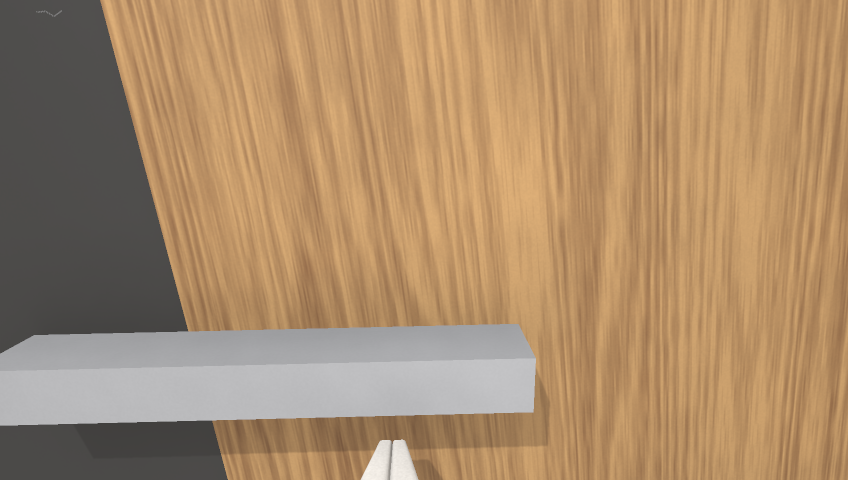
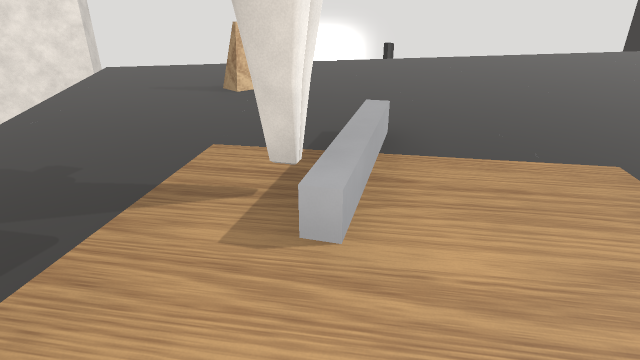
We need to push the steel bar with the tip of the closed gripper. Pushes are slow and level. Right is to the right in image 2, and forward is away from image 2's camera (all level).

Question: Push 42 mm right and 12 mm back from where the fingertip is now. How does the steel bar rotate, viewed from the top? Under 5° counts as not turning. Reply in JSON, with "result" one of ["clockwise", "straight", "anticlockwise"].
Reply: {"result": "anticlockwise"}
